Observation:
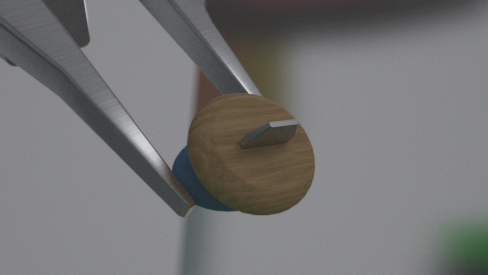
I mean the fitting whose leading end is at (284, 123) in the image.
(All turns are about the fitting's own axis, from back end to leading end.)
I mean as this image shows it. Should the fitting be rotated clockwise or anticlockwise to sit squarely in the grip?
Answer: anticlockwise
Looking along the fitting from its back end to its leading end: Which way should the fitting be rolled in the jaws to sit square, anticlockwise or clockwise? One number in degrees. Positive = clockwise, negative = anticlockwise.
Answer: 18
